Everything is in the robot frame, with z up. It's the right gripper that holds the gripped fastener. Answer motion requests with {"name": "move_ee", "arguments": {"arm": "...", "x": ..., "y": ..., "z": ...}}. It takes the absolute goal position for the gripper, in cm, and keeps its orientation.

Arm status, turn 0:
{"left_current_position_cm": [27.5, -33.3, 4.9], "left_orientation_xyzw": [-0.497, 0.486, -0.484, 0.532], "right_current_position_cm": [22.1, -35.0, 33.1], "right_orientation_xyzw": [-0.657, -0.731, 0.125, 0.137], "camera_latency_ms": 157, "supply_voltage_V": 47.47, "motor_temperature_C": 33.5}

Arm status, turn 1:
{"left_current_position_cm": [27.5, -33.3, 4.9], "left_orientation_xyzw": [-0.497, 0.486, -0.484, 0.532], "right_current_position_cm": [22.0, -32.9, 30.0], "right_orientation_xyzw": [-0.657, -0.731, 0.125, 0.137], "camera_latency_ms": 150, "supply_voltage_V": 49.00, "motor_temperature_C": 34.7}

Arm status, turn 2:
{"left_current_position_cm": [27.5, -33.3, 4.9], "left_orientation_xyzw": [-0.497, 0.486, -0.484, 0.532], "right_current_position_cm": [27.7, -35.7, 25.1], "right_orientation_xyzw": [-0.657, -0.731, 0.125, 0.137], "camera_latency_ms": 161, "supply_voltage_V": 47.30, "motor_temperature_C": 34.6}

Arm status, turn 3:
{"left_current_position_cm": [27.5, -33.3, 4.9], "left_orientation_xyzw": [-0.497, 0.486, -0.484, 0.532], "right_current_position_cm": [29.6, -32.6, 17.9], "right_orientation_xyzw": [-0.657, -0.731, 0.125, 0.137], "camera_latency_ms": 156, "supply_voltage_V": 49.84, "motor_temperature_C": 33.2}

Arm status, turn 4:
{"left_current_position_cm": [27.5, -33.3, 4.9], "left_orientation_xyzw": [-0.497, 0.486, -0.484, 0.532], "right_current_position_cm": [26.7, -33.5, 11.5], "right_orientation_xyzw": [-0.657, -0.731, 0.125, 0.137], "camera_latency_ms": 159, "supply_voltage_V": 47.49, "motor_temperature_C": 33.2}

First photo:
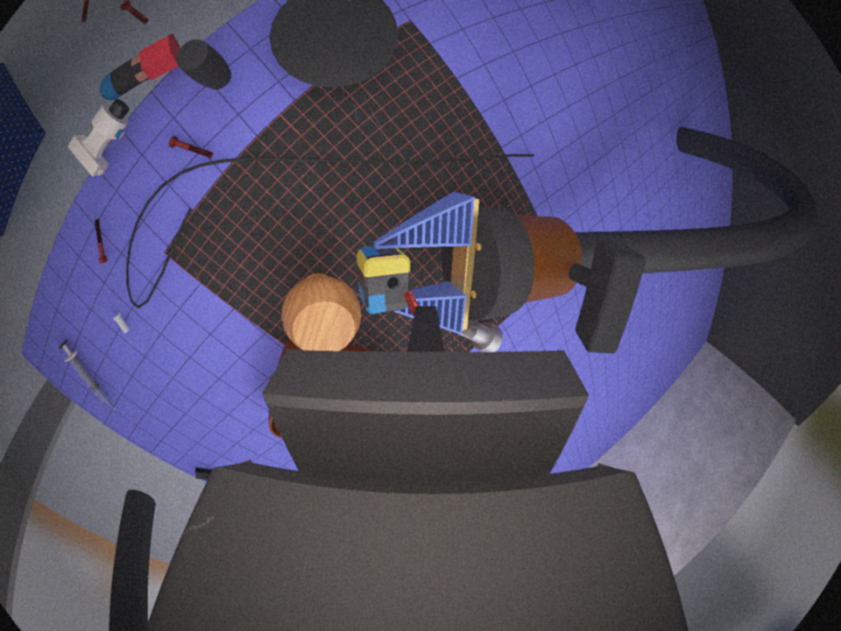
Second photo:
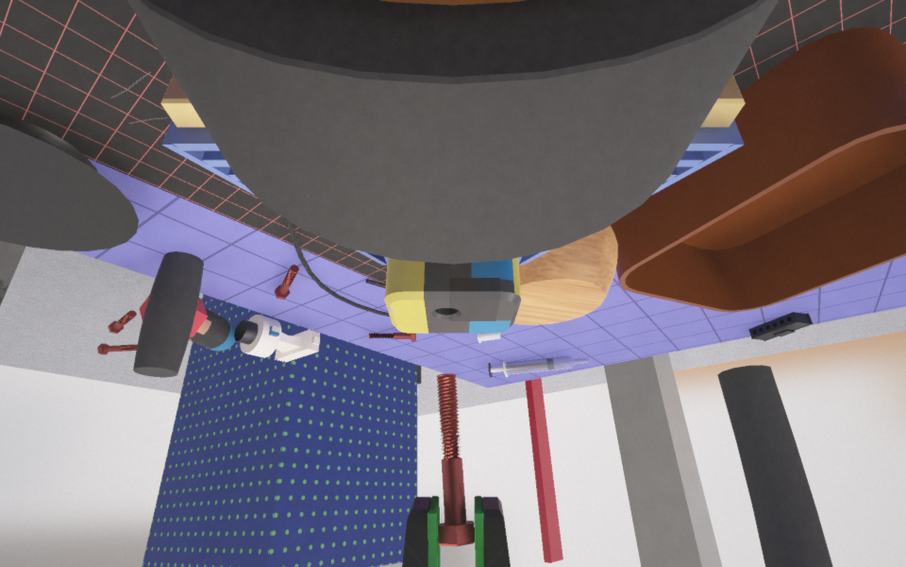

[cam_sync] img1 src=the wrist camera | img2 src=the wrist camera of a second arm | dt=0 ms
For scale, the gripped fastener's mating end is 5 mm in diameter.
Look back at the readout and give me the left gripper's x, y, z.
[27.5, -33.3, 4.9]
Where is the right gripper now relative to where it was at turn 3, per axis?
[-2.9, -0.9, -6.4]
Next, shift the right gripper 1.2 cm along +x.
{"name": "move_ee", "arguments": {"arm": "right", "x": 27.9, "y": -33.5, "z": 11.5}}
